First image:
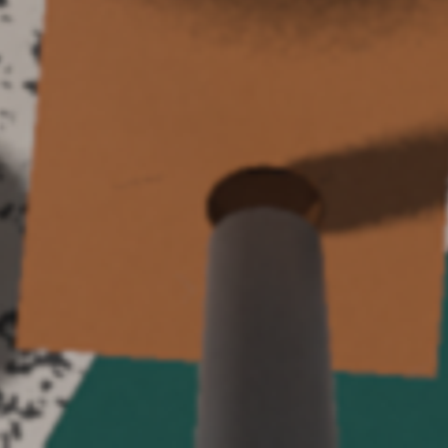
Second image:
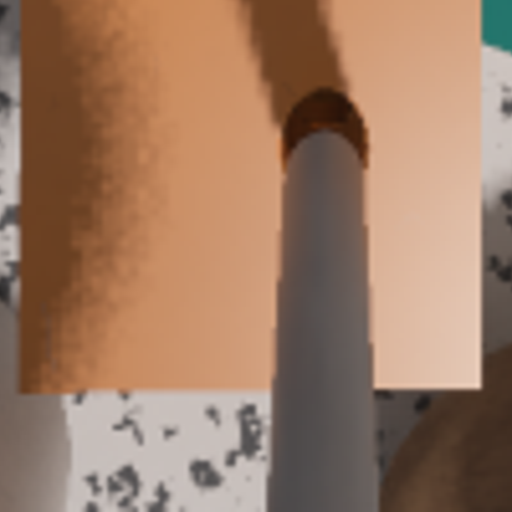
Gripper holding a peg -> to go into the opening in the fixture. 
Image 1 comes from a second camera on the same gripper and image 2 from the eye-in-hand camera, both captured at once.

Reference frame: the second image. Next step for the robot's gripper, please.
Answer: It's lined up and straight, so slide it straight in.
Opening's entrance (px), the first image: (265, 209)
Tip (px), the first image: (265, 249)
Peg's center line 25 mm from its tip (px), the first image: (267, 417)
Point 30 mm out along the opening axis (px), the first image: (264, 398)
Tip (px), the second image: (324, 190)
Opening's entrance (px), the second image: (324, 149)
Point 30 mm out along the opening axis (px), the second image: (324, 340)
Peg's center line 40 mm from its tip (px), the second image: (322, 495)
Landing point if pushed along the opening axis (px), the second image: (324, 149)
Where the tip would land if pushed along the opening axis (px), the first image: (265, 208)
